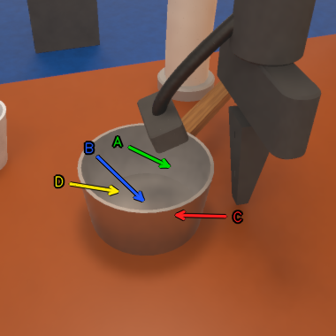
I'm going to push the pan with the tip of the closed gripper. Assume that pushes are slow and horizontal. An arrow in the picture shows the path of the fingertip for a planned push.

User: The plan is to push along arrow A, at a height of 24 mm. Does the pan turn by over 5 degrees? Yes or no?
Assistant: Yes
